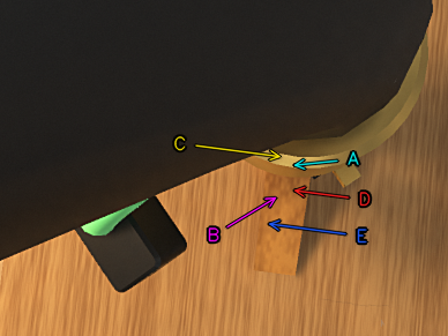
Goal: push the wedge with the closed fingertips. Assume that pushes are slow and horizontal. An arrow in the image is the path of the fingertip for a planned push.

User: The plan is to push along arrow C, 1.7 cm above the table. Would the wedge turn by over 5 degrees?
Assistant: Yes.
